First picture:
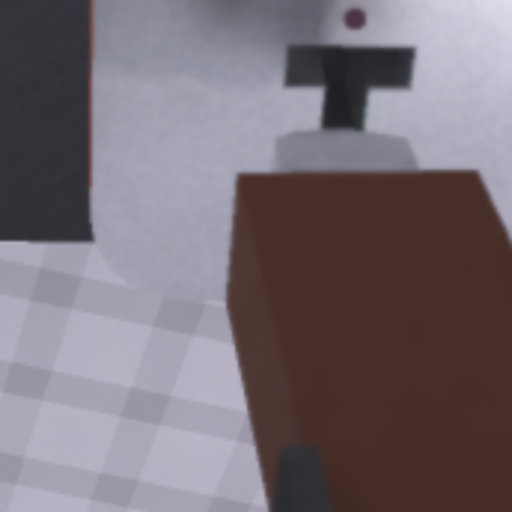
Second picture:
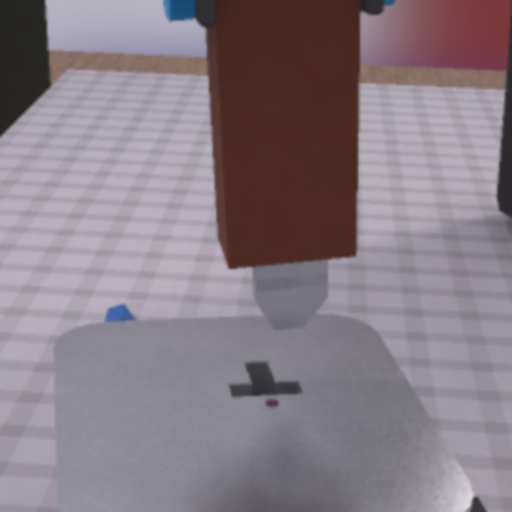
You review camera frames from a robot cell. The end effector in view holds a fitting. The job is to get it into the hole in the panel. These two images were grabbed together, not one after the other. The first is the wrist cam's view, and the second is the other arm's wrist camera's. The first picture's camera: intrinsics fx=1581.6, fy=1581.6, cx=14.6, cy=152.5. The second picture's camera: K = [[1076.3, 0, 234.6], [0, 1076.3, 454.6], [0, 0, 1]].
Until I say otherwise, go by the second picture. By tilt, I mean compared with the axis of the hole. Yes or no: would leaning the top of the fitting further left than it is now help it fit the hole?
no
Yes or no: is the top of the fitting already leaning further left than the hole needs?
yes
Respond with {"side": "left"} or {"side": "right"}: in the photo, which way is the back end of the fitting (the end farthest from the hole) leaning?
{"side": "left"}
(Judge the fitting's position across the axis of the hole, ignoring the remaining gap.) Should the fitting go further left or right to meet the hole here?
left
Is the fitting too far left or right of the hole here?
right
